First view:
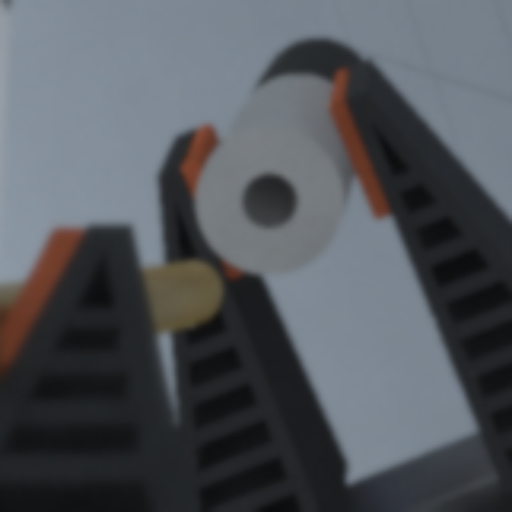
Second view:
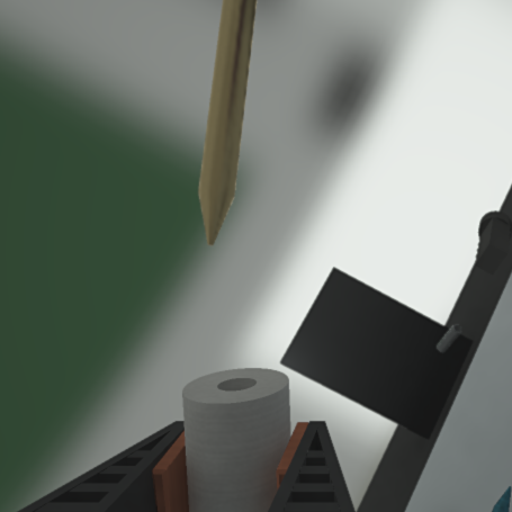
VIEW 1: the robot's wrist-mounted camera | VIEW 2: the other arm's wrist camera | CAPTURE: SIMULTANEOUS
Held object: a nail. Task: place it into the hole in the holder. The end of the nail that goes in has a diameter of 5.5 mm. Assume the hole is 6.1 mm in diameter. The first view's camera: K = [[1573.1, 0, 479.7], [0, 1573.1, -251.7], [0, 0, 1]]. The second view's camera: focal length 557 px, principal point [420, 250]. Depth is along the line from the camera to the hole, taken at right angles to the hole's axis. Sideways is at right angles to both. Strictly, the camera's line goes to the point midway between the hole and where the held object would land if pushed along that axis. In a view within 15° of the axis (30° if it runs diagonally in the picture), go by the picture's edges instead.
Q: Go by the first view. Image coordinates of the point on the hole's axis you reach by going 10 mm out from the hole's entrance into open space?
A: [256, 229]
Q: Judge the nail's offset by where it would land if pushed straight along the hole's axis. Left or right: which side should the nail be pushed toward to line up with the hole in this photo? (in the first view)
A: right
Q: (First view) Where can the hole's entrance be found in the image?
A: [269, 201]
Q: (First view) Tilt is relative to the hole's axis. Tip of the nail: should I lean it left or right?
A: Left.
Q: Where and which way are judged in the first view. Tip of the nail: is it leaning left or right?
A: Right.
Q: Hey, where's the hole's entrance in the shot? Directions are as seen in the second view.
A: [237, 384]
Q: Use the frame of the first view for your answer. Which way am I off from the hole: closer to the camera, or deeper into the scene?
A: Deeper into the scene.
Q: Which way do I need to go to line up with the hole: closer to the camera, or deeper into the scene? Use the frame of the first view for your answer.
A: Closer to the camera.
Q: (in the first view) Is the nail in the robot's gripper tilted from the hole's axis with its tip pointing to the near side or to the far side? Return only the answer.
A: Far side
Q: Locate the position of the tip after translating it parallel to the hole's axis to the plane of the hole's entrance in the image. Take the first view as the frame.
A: [247, 216]
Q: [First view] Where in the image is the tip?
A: [212, 288]
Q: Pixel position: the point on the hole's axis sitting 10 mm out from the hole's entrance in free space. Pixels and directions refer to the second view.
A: [234, 323]
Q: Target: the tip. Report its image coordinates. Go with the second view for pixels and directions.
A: [210, 245]
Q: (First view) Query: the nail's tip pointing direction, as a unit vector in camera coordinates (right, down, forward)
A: [0.06, 0.29, 0.96]
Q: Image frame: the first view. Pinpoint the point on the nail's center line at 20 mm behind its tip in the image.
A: [159, 299]
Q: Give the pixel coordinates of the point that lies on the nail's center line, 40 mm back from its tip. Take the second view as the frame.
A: [238, 12]
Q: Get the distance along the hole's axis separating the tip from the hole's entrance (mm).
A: 22.6 mm
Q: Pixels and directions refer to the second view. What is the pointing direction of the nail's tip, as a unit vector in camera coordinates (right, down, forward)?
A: [-0.05, 0.98, -0.18]
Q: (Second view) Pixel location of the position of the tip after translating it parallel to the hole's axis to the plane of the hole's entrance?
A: [217, 385]
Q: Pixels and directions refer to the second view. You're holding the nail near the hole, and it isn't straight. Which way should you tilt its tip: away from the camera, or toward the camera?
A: away
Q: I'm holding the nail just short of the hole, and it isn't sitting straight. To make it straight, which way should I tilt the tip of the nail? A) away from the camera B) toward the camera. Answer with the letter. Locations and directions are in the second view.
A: A
